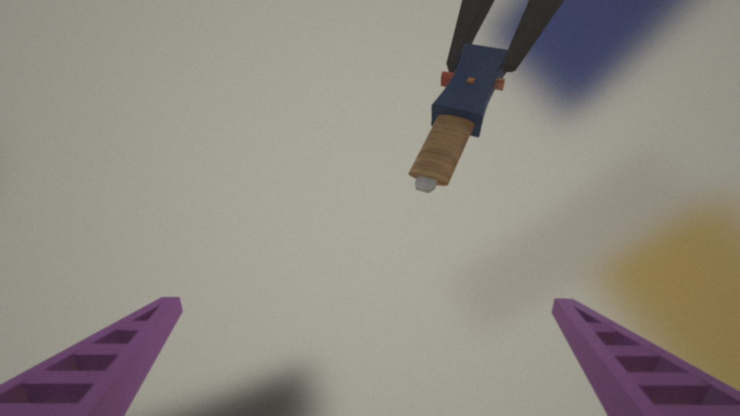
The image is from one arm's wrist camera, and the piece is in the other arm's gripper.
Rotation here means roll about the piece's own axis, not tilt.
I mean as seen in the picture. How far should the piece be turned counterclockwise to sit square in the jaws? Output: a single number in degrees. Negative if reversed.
+15.1
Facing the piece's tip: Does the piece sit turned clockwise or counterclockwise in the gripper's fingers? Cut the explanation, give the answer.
Clockwise
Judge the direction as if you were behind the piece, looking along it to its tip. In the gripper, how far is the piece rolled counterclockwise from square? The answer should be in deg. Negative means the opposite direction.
+15.1
